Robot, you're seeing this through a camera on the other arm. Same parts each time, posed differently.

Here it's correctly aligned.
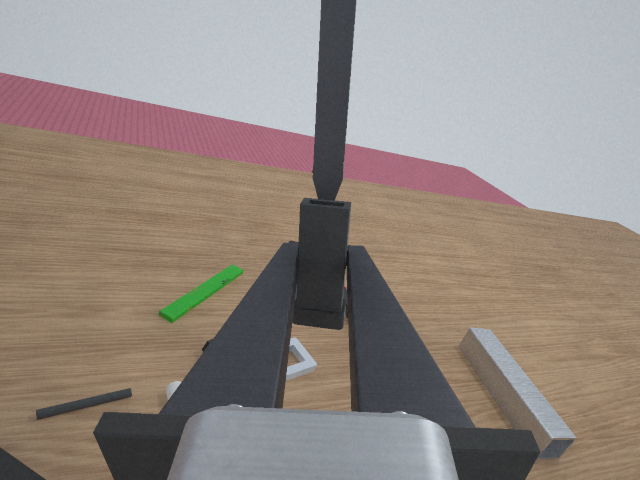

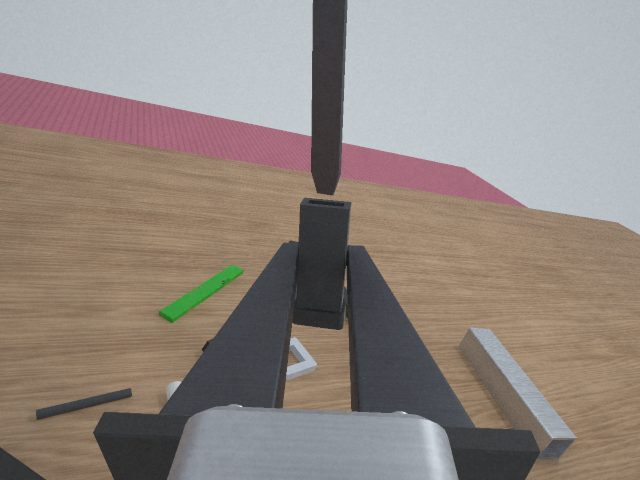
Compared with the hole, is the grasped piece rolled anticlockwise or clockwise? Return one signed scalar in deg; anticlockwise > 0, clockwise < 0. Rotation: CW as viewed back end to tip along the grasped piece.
-19.7

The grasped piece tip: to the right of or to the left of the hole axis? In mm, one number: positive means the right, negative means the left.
-0.6

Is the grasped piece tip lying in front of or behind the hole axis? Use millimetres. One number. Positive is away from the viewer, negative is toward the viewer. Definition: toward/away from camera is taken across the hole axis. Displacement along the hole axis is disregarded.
-4.6
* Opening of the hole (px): (326, 203)
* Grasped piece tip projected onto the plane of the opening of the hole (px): (324, 206)
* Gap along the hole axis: 4.9 mm

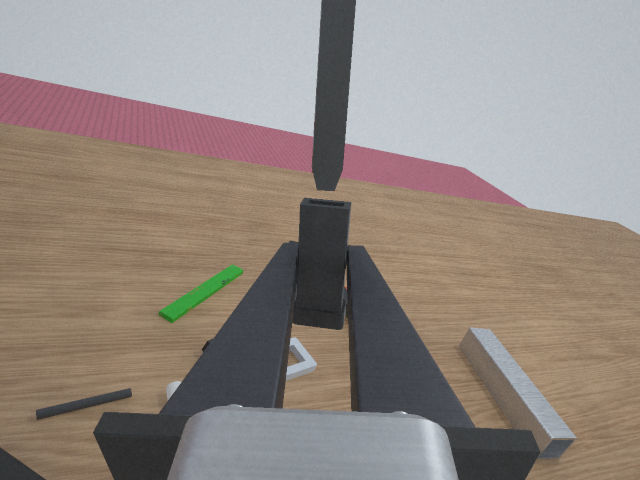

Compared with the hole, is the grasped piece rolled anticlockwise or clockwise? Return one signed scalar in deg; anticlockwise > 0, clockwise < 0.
15.4

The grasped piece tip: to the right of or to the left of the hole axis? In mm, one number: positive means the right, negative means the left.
-0.5

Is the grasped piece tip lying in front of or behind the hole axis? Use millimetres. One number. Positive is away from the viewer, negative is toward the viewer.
-5.5
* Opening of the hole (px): (326, 203)
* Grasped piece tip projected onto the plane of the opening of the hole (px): (324, 207)
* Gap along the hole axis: 6.5 mm

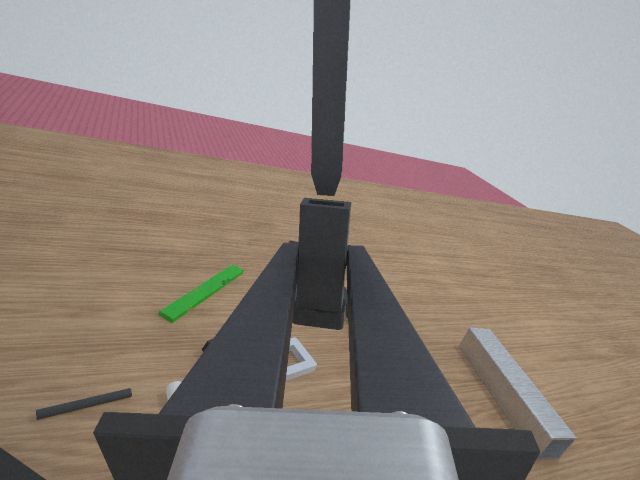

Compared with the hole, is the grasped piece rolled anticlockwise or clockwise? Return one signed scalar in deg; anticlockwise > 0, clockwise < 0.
0.0

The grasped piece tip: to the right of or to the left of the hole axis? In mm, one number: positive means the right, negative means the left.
-0.3

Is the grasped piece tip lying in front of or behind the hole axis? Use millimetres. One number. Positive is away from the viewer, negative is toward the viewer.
-2.7
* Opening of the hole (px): (326, 203)
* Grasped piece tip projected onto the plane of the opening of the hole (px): (325, 205)
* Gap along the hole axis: 4.0 mm

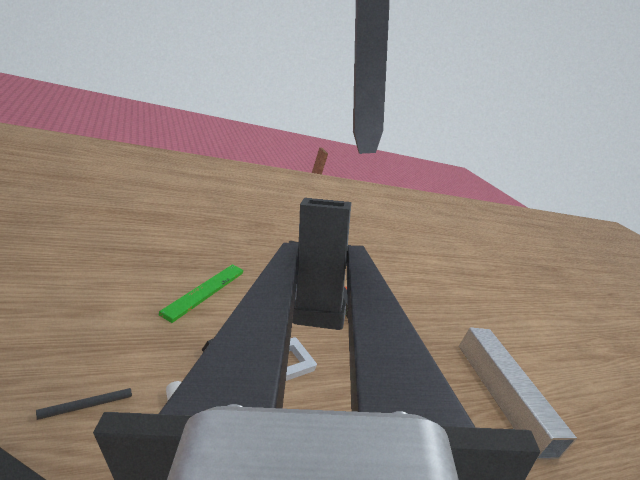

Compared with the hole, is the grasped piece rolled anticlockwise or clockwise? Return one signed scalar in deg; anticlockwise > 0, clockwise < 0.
24.7

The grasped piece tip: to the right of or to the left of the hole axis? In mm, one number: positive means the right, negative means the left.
14.0

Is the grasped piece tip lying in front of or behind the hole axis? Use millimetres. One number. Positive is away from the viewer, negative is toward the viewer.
3.3
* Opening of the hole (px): (326, 203)
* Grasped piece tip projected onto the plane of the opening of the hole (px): (362, 203)
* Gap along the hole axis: 19.6 mm

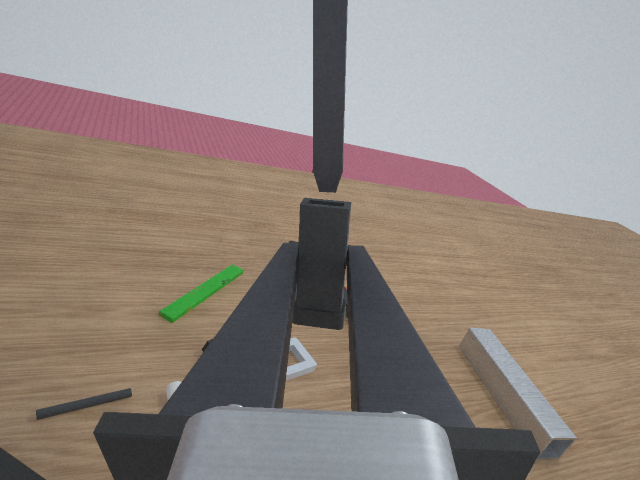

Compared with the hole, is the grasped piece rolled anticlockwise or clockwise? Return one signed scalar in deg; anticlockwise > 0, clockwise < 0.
-3.5

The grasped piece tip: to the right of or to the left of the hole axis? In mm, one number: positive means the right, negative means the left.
0.3

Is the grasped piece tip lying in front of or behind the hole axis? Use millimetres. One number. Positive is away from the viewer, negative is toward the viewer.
1.6
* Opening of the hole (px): (326, 203)
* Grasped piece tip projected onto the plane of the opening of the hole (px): (326, 202)
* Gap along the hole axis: 4.1 mm

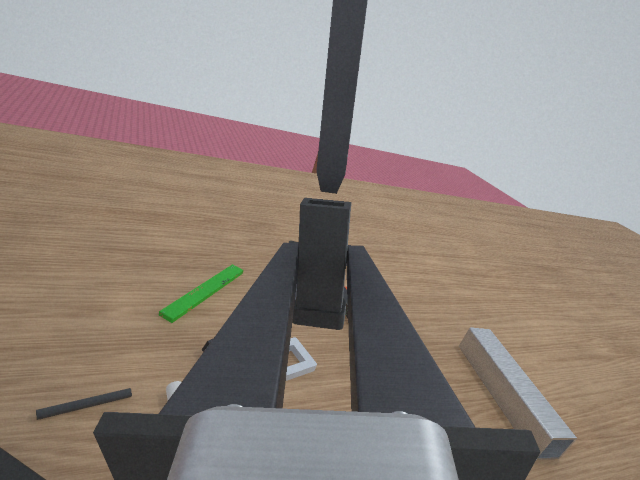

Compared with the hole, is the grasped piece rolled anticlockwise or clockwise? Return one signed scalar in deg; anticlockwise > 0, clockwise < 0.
0.0

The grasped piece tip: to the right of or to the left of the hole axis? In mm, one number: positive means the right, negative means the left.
0.7

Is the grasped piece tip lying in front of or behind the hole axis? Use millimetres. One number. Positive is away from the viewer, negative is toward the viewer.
5.7
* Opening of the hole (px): (326, 203)
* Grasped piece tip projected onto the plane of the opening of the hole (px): (328, 199)
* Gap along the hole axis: 2.8 mm

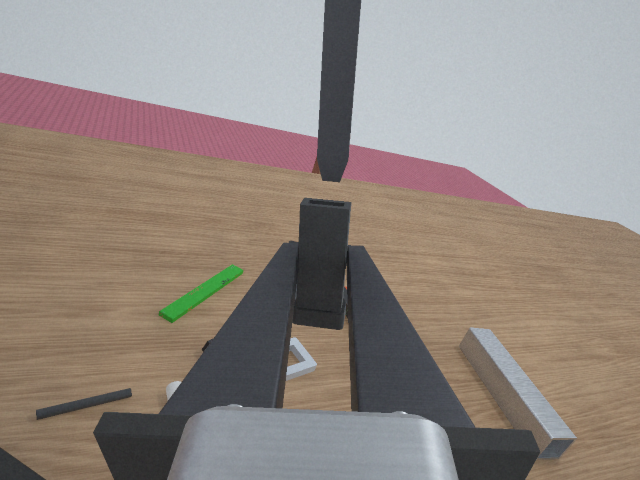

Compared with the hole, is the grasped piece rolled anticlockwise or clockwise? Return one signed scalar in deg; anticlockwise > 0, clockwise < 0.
0.0

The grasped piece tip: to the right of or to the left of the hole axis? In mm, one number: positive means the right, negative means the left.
1.3

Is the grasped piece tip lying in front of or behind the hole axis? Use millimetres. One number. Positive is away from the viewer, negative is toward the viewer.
-5.0
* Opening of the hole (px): (326, 203)
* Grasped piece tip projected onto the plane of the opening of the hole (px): (329, 207)
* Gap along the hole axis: 10.0 mm
